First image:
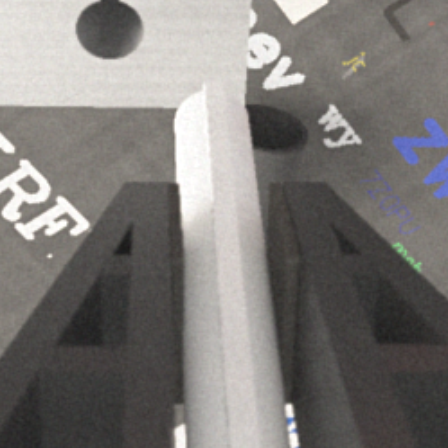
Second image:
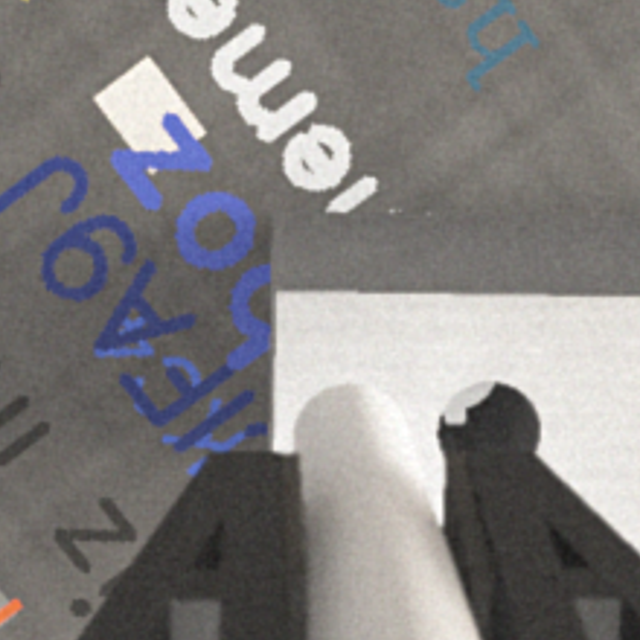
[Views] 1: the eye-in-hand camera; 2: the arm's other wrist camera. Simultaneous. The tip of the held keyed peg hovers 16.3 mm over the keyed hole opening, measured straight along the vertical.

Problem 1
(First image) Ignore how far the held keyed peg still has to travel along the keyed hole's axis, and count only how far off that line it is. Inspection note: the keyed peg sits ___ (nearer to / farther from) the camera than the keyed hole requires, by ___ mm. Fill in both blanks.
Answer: Farther from, 3.6 mm

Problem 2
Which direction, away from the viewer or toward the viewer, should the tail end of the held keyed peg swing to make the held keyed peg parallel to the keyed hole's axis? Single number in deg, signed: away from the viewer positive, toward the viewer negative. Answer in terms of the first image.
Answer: 0
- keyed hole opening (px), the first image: (109, 29)
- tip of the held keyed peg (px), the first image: (211, 121)
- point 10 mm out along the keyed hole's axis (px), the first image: (106, 69)
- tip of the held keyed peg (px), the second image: (349, 439)
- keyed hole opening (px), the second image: (489, 432)
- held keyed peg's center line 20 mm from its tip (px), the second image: (365, 515)
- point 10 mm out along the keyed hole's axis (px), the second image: (505, 462)
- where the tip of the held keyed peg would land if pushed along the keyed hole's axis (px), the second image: (339, 391)
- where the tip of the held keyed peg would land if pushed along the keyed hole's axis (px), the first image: (206, 53)

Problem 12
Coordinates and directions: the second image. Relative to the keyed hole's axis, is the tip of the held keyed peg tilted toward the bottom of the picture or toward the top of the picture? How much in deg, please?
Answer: 0°
